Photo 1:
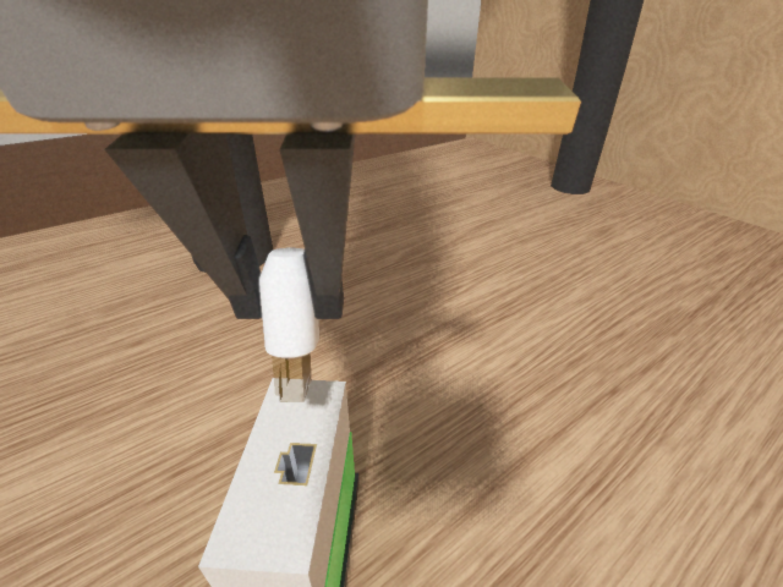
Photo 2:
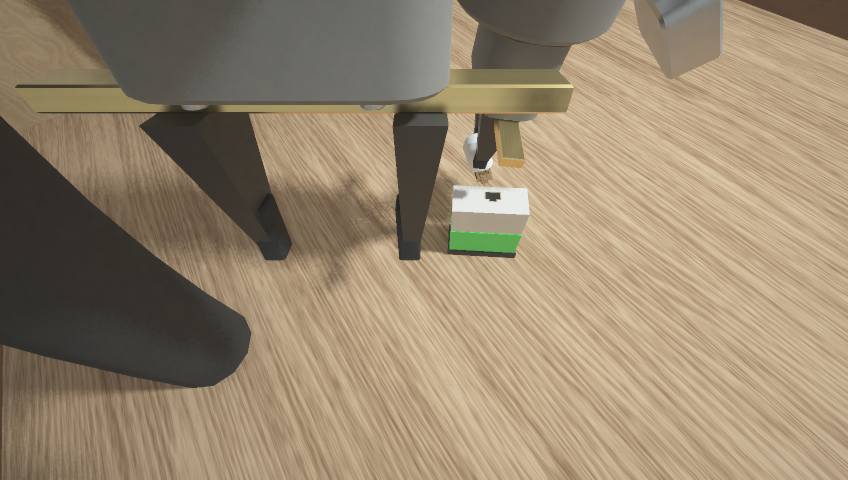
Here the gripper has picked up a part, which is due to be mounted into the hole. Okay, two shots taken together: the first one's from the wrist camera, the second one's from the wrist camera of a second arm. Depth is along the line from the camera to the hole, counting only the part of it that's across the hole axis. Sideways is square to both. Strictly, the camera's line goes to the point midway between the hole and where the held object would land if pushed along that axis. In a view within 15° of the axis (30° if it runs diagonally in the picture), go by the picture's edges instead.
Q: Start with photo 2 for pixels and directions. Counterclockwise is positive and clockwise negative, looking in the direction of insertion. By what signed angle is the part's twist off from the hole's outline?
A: +3.3°

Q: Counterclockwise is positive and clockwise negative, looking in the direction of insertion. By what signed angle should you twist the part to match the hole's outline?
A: -3.3°

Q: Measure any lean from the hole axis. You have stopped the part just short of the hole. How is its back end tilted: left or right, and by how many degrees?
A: Left, 17.0°

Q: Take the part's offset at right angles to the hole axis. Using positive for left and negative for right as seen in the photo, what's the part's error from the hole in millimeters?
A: +9.2 mm

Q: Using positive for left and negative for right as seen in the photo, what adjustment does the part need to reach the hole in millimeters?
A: -9.2 mm

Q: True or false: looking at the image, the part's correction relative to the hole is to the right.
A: True
